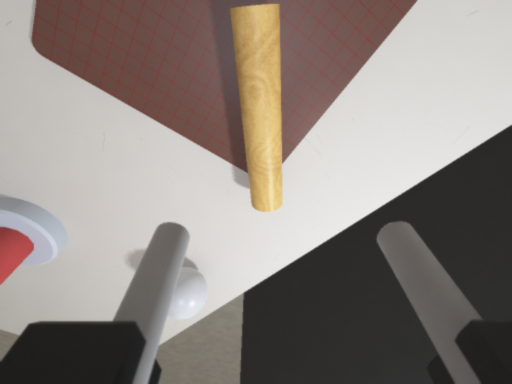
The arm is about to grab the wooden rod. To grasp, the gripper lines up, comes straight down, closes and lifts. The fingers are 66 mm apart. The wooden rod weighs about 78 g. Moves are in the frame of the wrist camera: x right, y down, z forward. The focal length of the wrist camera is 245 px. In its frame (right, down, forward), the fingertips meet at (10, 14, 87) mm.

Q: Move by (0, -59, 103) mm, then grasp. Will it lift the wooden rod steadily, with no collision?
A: No.
